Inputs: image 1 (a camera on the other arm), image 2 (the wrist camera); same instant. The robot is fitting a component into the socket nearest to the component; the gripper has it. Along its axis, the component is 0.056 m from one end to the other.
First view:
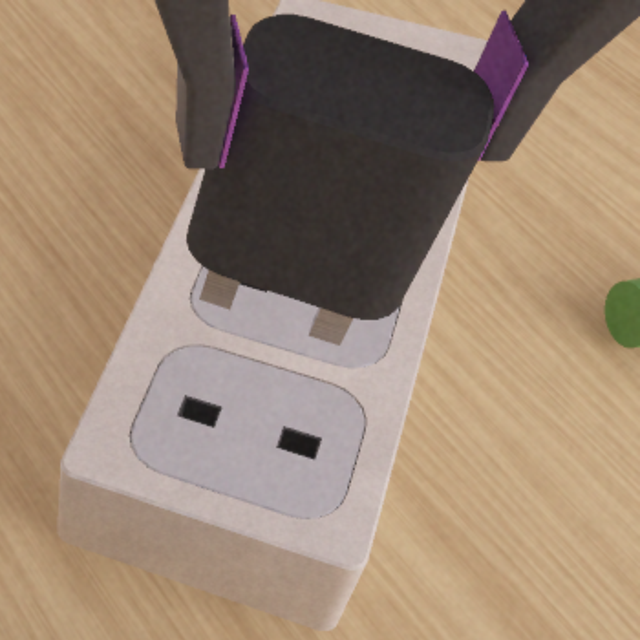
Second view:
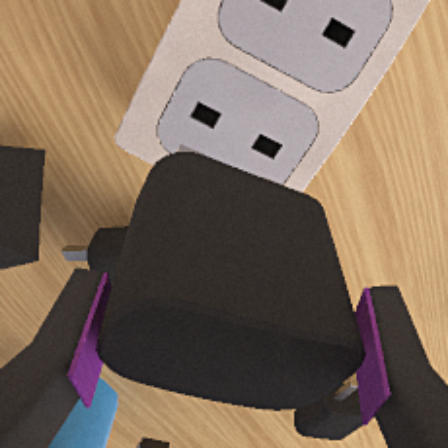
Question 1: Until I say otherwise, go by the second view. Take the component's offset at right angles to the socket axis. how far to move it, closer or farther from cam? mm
farther, 3.9 mm
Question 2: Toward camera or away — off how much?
3.9 mm toward the camera.
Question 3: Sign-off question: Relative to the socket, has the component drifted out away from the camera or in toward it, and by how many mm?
In toward the camera, 3.9 mm
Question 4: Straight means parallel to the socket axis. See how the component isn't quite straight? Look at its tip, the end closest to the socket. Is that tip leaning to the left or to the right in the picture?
Left
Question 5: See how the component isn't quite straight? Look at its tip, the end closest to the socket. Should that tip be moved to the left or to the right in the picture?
Right
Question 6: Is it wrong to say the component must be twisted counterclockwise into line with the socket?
Yes
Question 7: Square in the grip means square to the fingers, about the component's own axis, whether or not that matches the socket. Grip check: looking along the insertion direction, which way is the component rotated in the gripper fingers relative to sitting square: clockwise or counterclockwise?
Clockwise
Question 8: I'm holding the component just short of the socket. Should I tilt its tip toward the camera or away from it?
Away from the camera.
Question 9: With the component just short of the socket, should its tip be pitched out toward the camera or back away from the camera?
Back away from the camera
